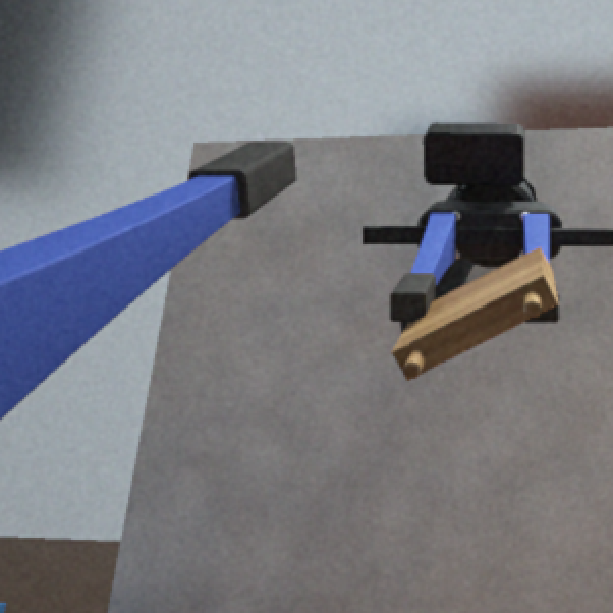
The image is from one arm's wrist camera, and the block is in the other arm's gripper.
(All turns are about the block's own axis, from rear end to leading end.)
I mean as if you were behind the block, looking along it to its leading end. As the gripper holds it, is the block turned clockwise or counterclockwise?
Clockwise
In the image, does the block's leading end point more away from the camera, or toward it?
Toward
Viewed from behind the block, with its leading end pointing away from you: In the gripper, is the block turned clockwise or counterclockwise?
Clockwise
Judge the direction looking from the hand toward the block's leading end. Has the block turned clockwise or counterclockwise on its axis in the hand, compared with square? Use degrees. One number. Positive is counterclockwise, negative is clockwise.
-28
